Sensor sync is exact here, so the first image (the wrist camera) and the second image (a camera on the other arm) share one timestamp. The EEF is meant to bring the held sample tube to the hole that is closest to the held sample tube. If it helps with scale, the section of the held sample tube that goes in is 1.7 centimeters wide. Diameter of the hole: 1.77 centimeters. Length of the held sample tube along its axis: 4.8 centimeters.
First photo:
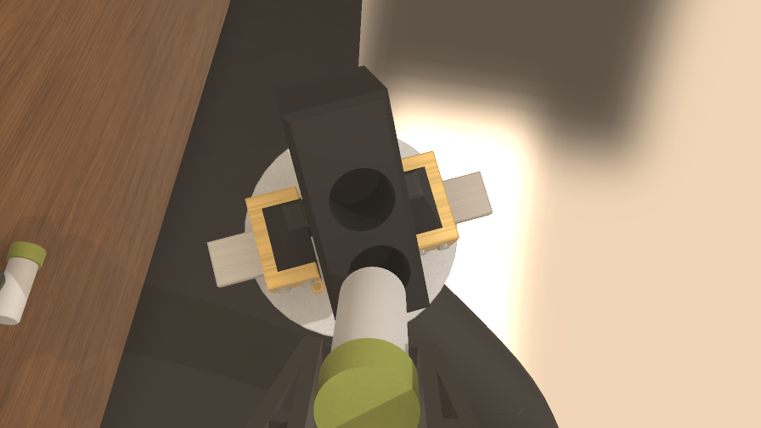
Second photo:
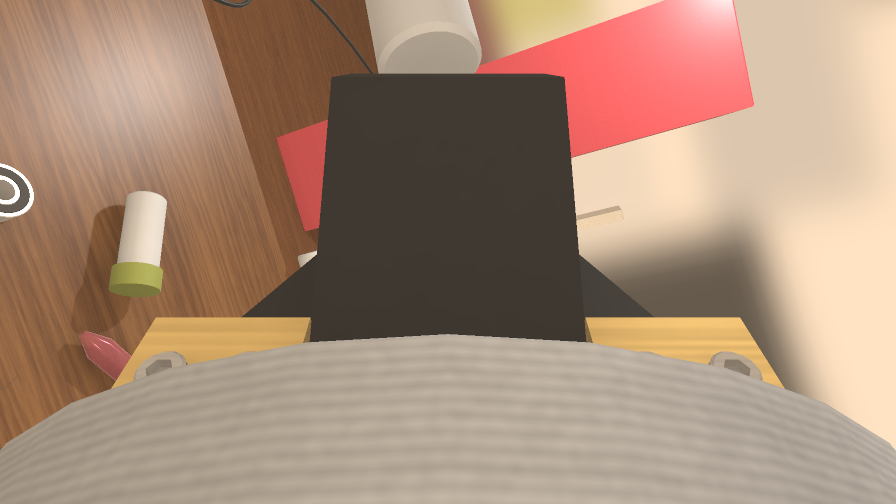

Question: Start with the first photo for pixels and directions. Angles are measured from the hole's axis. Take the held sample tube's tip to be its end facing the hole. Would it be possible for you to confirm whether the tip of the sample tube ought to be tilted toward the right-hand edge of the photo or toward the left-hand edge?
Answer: It ought to be tilted toward the left-hand edge.
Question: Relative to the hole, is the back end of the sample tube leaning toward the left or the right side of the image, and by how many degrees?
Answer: Toward the left side, 11 degrees
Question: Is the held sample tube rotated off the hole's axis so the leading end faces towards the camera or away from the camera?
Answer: away
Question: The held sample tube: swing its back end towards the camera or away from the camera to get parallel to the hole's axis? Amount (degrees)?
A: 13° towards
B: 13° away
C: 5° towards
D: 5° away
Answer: D
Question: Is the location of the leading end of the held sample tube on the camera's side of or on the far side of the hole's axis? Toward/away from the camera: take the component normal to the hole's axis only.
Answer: camera's side
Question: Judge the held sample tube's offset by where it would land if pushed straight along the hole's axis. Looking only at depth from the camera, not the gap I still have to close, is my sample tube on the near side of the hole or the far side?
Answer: It's on the near side.
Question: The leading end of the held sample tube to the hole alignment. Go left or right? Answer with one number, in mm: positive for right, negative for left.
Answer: 3.6
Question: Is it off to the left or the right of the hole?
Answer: left
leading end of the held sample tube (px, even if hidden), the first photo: [372, 295]
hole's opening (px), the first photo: [379, 274]
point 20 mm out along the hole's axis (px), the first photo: [394, 311]
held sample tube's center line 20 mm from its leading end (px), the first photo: [370, 336]
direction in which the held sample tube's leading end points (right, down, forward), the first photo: [0.01, -0.36, 0.93]
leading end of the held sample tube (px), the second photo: [431, 68]
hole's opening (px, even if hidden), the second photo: [456, 132]
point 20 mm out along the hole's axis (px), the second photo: [455, 23]
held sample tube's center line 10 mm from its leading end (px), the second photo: [420, 21]
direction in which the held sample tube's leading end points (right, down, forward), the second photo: [0.19, 0.92, -0.35]
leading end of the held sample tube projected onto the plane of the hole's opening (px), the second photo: [430, 139]
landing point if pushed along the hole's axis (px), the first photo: [364, 272]
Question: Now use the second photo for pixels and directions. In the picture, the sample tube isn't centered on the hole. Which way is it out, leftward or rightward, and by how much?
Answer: Leftward, 3.9 mm
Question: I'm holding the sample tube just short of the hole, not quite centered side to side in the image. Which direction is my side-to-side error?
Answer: Leftward.
